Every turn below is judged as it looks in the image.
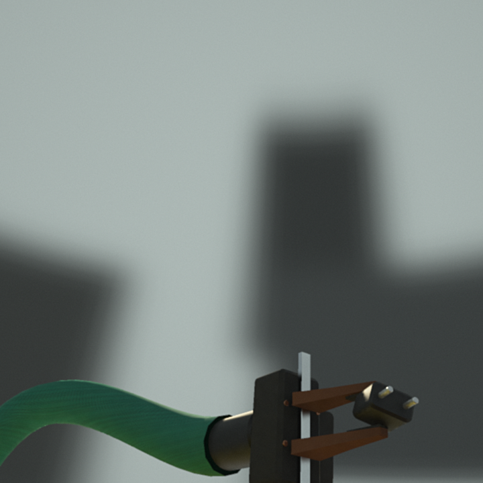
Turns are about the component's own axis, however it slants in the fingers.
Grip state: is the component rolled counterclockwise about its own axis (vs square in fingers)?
no
